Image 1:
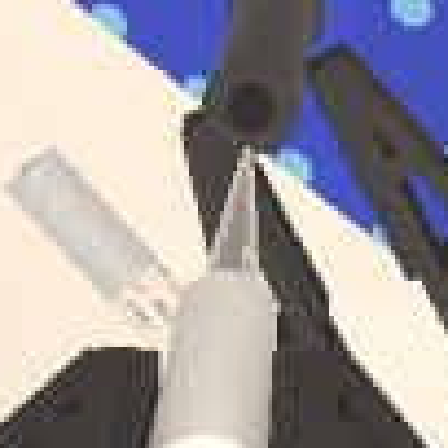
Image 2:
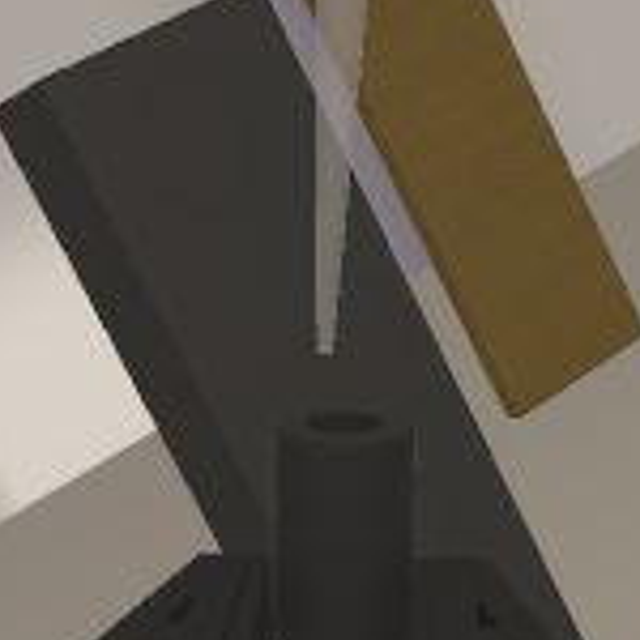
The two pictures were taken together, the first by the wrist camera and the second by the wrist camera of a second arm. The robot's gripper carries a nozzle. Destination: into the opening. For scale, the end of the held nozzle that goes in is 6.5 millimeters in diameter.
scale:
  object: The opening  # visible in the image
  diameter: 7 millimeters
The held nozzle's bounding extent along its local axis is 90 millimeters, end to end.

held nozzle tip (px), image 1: [247, 152]
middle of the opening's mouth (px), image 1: [250, 108]
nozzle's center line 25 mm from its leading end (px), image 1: [239, 217]
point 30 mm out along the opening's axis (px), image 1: [230, 182]
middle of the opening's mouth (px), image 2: [344, 422]
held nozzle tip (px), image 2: [324, 353]
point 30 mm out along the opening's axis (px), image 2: [346, 77]
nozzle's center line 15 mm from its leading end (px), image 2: [332, 177]
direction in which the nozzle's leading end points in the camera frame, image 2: [-0.06, 0.99, 0.16]
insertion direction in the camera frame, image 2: [-0.01, 0.99, 0.16]
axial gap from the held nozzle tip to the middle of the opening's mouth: 6.9 mm
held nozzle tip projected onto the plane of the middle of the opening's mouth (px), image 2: [324, 432]
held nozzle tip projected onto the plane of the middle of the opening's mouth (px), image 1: [251, 136]
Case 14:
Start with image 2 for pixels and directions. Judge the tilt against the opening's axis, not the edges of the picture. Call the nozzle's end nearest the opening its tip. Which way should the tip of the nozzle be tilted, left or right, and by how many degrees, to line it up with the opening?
Right, 2.4 degrees
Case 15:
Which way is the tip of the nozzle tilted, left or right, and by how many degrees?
Left, 2.4 degrees
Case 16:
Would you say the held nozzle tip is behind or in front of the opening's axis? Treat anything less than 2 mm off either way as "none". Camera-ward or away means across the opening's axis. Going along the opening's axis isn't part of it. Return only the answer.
in front
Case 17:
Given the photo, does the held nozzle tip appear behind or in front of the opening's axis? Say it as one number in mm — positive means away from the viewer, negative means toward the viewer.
-3.4
